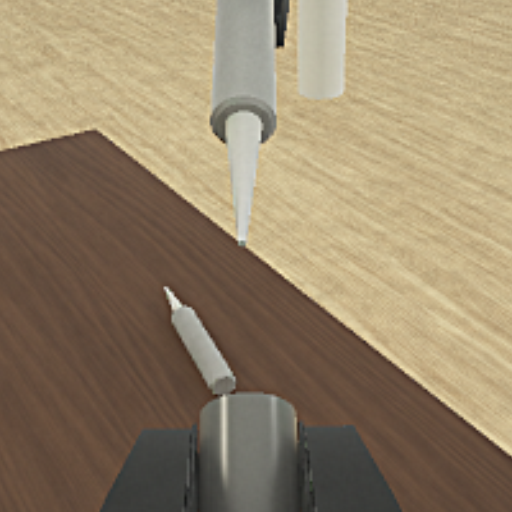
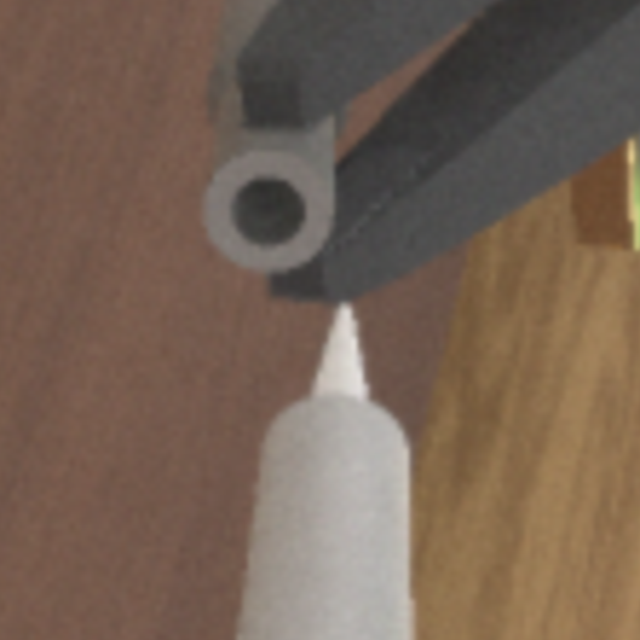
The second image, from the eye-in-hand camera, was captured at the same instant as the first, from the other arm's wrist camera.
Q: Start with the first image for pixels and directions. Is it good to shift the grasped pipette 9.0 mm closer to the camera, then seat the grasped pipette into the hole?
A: Not yet. That move goes the wrong way. Move the grasped pipette 9.0 mm farther from the camera. Then guide it straight in.
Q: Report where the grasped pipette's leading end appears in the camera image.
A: (242, 243)
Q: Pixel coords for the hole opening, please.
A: (248, 416)
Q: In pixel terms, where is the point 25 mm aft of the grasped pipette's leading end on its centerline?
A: (243, 146)
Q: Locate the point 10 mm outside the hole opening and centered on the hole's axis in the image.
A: (247, 363)
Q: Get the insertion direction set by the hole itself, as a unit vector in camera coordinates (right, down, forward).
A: [0.02, 0.80, -0.61]
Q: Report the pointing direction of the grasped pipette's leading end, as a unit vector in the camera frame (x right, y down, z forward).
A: [0.00, 0.78, -0.63]
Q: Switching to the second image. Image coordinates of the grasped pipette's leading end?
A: (344, 311)
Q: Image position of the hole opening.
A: (268, 212)
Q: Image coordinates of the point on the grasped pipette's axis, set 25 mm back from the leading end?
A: (337, 423)
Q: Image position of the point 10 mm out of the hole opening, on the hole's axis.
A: (265, 245)
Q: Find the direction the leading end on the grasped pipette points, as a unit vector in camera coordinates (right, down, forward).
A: [0.04, -0.44, 0.90]
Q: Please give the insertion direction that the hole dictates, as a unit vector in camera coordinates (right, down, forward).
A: [0.01, -0.45, 0.89]
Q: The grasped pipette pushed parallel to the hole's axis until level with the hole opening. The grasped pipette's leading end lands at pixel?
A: (343, 207)
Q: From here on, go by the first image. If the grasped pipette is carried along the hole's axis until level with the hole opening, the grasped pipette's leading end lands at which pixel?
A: (244, 388)
